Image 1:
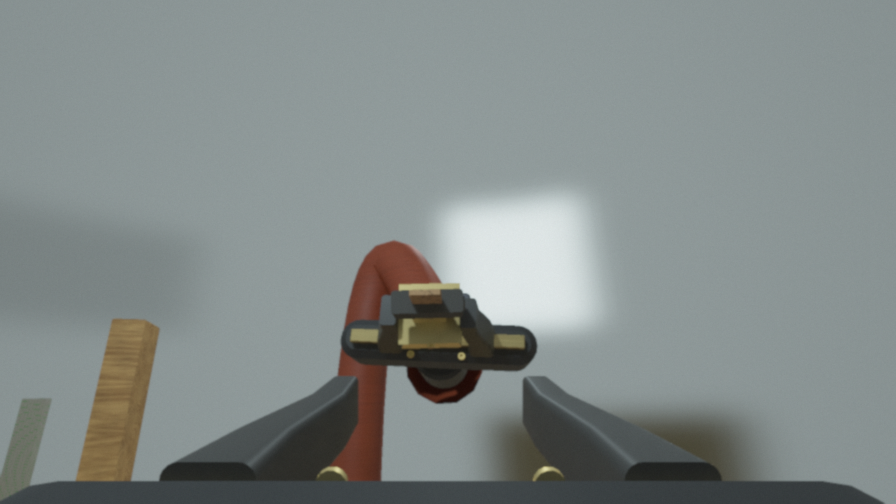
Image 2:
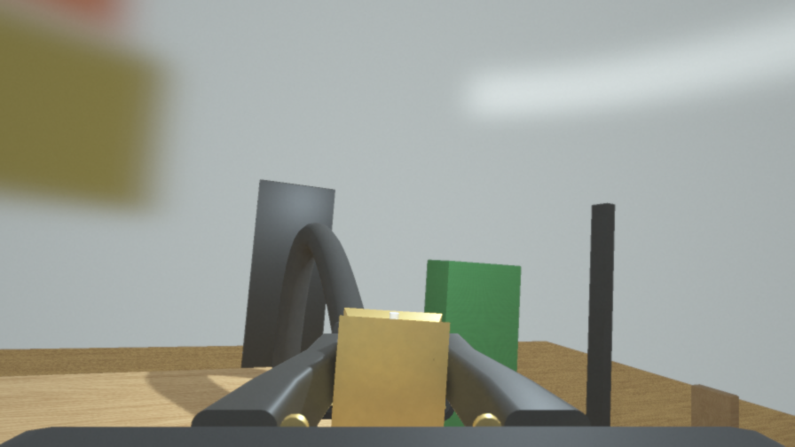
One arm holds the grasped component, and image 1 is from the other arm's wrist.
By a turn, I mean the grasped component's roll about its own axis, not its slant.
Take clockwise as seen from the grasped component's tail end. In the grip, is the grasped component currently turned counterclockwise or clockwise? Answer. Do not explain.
Clockwise
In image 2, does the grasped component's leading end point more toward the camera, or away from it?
Away
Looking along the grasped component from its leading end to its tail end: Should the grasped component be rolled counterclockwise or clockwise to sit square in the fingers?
Clockwise
